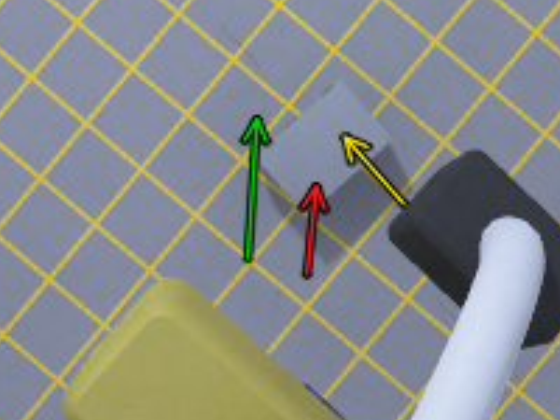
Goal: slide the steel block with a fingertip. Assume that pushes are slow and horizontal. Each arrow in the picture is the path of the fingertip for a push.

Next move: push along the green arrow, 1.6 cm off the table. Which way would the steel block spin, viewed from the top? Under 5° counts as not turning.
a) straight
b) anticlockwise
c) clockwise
c
